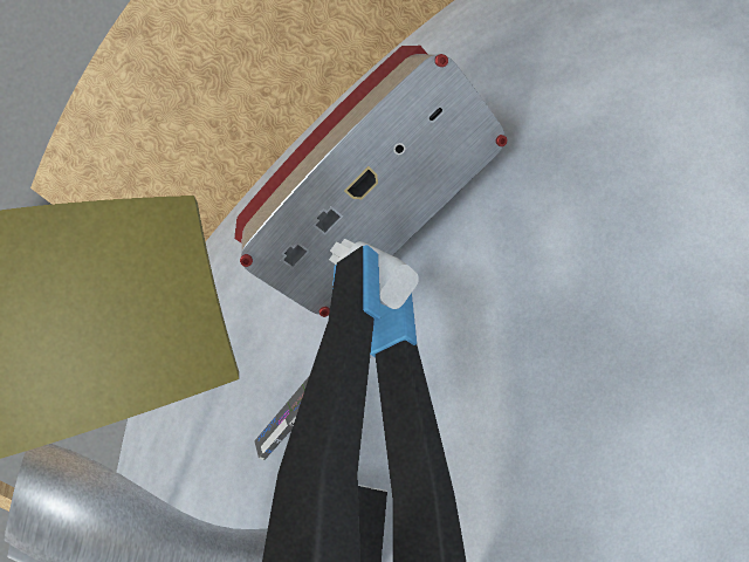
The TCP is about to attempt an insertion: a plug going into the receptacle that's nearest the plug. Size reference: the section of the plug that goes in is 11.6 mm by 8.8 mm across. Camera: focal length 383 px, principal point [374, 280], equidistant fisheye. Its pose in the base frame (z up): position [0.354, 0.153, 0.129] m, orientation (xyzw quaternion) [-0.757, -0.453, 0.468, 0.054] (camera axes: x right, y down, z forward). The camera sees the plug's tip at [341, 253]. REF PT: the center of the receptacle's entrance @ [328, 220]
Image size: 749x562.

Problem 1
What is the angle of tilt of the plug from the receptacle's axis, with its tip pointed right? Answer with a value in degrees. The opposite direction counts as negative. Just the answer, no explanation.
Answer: -16.5

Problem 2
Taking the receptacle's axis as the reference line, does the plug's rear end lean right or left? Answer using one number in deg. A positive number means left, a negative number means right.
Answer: -16.5

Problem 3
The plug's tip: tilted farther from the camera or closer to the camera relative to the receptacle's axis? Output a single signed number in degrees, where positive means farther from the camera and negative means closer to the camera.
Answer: 8.5

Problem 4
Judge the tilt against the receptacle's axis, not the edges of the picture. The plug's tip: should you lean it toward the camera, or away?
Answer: toward

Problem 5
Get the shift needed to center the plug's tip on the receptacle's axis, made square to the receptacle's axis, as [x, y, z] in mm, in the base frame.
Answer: [0.0, 0.1, 0.9]

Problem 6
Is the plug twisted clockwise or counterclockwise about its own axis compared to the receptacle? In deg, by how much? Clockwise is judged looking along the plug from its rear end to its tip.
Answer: clockwise, 0.4°

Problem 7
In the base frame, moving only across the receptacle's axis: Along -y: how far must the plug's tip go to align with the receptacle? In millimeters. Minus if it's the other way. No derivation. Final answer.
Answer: -0.1

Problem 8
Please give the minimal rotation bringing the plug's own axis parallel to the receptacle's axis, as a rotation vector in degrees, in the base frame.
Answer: [0, 0, -18]

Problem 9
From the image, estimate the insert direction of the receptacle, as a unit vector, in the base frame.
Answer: [-0.99, -0.16, 0.00]

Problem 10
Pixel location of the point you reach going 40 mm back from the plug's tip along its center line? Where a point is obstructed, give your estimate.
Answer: [386, 279]

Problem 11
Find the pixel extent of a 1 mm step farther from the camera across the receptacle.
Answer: 1.7

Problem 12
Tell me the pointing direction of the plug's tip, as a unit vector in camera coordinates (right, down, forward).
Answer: [-0.47, -0.30, 0.83]

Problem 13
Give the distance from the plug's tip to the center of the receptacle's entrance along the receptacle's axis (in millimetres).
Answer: 33.9 mm

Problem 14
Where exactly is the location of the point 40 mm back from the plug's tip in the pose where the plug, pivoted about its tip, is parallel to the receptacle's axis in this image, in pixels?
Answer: [363, 306]

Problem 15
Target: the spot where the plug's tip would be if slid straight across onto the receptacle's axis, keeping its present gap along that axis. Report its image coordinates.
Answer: [340, 251]

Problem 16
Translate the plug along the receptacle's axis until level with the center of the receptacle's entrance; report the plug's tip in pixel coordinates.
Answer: [329, 222]
